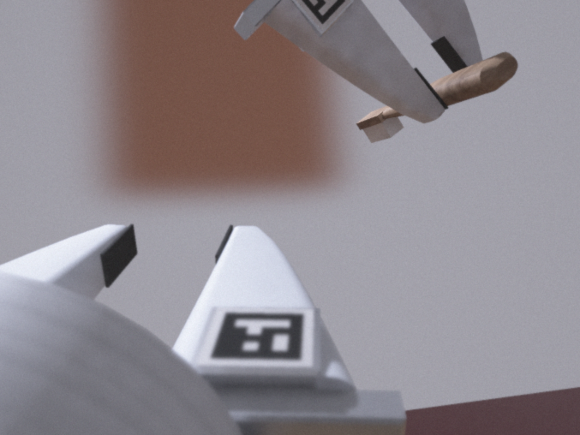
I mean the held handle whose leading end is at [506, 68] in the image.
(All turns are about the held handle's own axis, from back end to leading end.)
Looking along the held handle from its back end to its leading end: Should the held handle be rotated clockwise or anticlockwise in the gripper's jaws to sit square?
clockwise
